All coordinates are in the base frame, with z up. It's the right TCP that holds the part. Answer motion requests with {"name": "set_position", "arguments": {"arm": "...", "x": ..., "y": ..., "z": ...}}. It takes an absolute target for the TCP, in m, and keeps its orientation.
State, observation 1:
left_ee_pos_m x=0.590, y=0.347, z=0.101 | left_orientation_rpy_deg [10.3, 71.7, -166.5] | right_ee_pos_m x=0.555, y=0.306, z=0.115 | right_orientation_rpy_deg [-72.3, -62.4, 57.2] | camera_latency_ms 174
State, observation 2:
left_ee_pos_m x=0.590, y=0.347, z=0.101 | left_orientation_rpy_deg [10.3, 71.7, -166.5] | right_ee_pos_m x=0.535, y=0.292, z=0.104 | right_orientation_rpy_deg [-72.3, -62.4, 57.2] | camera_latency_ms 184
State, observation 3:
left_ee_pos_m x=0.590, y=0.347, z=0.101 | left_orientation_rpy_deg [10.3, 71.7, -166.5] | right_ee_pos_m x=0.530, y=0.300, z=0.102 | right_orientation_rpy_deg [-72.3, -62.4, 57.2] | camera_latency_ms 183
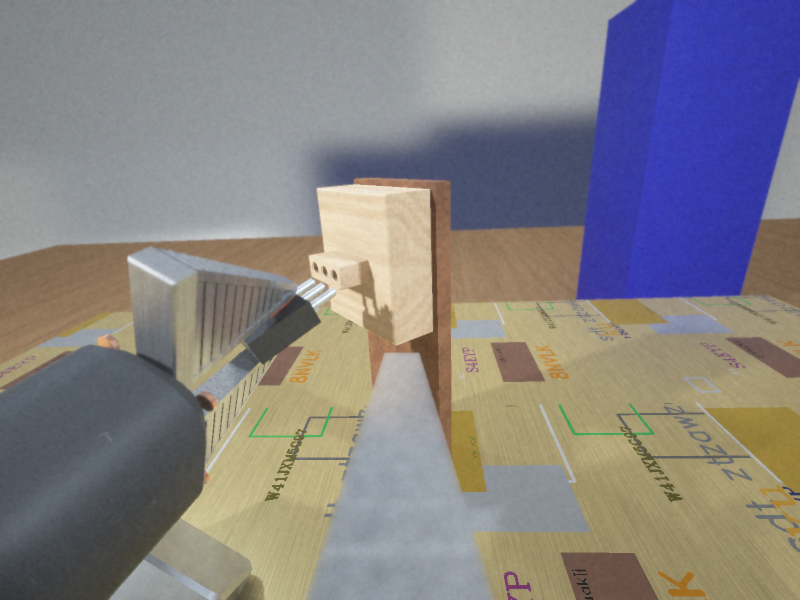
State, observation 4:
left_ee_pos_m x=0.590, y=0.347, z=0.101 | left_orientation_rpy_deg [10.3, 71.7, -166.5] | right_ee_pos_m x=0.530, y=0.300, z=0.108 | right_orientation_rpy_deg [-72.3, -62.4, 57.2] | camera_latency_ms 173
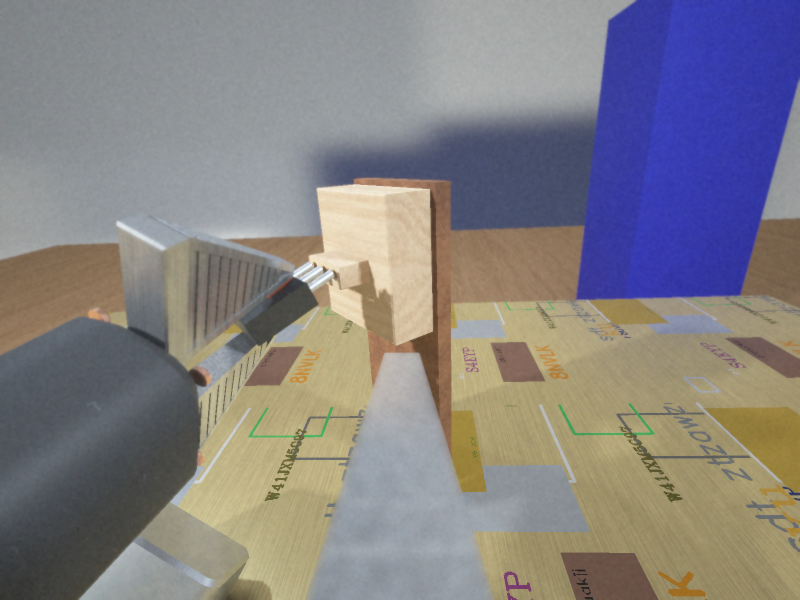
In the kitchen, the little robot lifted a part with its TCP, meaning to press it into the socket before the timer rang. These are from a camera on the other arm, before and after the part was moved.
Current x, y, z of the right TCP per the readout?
x=0.530, y=0.300, z=0.108
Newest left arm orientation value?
[10.3, 71.7, -166.5]
